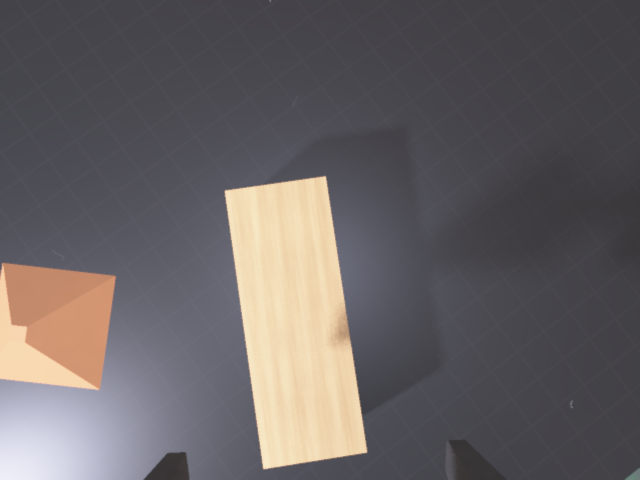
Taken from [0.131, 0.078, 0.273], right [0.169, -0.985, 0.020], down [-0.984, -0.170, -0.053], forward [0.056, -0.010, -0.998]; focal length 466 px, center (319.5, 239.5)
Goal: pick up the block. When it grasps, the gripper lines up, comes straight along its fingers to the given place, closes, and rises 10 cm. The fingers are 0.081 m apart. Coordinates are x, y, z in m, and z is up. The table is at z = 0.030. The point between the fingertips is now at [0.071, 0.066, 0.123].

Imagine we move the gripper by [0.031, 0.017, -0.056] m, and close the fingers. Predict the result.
It's held firmly, and lifts cleanly.

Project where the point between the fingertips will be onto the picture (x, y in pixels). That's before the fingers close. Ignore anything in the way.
[290, 328]

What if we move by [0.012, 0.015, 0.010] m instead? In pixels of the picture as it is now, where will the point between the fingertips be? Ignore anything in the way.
[275, 424]

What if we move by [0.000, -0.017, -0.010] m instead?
[368, 456]
